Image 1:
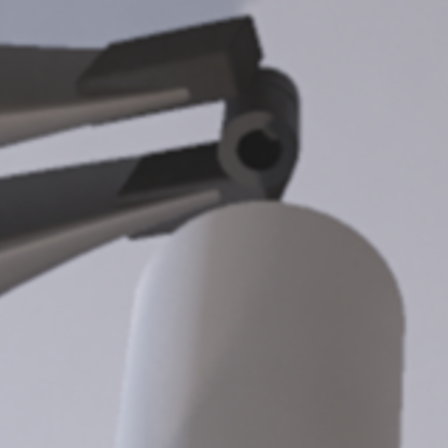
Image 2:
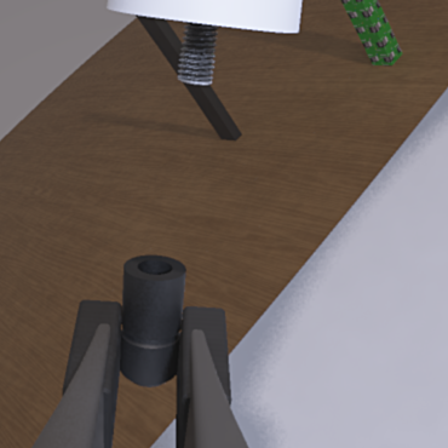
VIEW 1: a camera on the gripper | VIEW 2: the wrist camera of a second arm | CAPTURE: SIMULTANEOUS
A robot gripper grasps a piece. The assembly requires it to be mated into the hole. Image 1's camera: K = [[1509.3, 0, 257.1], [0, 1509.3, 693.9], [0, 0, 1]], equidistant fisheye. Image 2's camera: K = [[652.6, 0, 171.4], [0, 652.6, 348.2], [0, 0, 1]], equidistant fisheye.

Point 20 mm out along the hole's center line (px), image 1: (254, 203)
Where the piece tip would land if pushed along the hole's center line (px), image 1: (277, 176)
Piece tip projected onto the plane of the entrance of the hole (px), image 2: (179, 265)
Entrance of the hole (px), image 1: (259, 150)
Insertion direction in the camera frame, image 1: [0.03, -0.66, 0.75]
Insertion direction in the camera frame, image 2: [-0.07, 0.85, 0.52]
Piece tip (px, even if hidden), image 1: (272, 278)
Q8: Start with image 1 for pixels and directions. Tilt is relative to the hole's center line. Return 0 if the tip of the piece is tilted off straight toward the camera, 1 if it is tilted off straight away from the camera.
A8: 0
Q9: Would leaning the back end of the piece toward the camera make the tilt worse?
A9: No
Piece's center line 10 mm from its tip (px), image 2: (201, 23)
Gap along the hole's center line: 34.4 mm
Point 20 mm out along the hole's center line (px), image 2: (161, 162)
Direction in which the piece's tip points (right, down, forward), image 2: [-0.11, 0.83, 0.54]
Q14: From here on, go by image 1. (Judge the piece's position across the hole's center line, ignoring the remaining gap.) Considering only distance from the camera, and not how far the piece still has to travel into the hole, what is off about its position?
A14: It is too far from the camera
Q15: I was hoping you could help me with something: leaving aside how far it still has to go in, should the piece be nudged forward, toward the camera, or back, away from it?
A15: forward
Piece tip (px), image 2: (194, 81)
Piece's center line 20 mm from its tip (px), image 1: (265, 362)
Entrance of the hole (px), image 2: (154, 267)
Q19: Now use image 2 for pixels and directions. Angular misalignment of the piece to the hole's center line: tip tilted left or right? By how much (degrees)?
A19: 2° left
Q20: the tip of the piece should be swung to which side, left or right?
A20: right
